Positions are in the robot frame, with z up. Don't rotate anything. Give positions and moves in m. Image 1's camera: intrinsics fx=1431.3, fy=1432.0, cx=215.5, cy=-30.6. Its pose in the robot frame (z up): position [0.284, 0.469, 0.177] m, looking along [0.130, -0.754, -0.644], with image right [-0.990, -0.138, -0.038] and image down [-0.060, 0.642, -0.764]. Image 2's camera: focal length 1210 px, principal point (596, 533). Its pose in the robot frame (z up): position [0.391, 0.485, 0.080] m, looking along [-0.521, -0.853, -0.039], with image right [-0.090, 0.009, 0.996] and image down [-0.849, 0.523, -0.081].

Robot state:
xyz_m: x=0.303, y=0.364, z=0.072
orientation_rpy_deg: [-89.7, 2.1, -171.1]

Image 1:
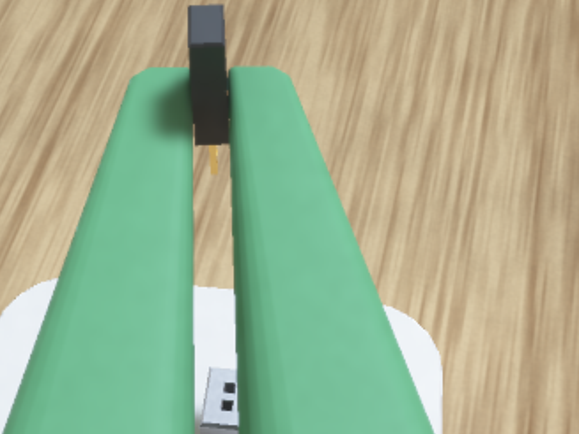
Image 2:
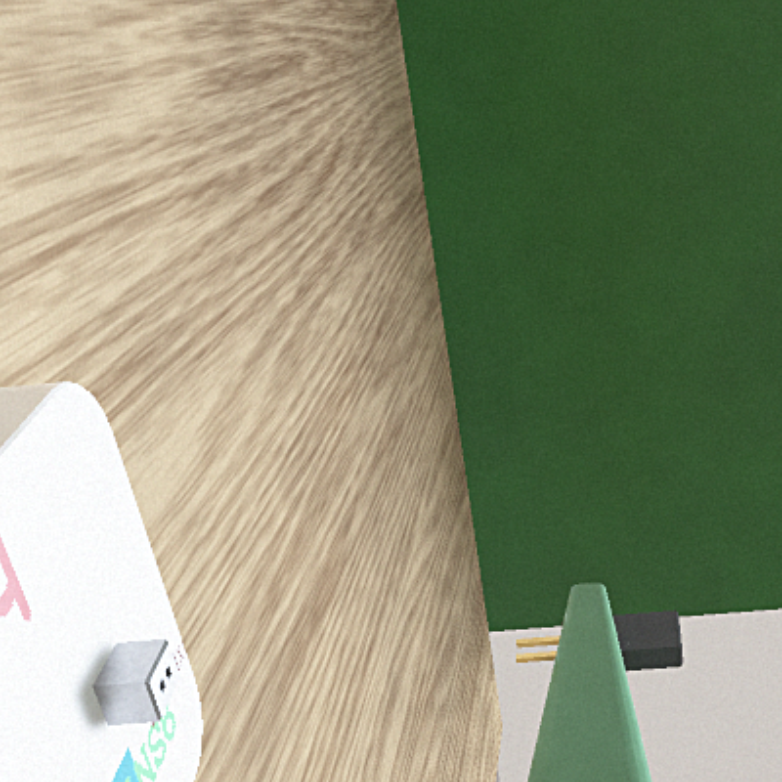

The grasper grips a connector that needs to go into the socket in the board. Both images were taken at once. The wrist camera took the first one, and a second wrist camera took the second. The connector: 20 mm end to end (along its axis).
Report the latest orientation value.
[-89.7, 2.1, -171.1]
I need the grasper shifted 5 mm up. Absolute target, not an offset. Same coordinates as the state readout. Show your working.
Now at x=0.303, y=0.364, z=0.072
Move by x=0.000, y=0.000, z=0.005
x: 0.303 + 0.000 = 0.303
y: 0.364 + 0.000 = 0.364
z: 0.072 + 0.005 = 0.077
Answer: x=0.303, y=0.364, z=0.077
